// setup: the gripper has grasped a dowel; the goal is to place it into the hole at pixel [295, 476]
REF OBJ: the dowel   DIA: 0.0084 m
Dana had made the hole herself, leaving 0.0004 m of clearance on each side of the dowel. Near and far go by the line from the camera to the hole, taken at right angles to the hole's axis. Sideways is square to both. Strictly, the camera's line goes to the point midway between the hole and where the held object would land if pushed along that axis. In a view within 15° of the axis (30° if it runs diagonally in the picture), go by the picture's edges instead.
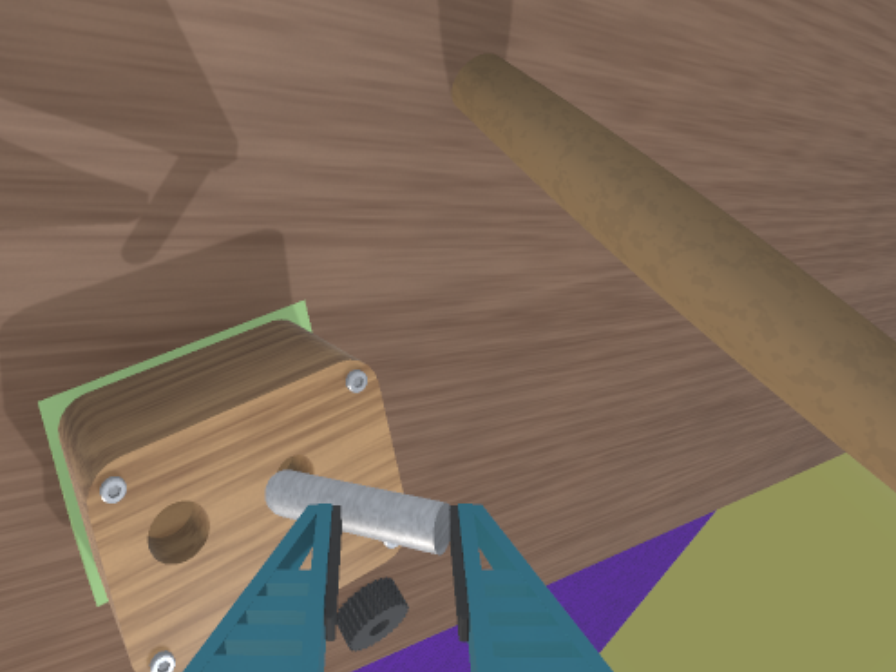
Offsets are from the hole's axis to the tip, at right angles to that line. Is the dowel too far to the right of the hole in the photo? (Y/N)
N
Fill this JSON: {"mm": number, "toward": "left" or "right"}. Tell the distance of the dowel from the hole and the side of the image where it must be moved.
{"mm": 5.4, "toward": "right"}
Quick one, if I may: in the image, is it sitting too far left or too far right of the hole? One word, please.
left
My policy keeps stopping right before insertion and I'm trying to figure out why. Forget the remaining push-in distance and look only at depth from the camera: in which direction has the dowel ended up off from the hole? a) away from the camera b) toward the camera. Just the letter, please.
b
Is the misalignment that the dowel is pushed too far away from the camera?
No
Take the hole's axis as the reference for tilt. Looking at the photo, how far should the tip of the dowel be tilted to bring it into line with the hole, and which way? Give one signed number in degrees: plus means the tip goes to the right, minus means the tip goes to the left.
26°
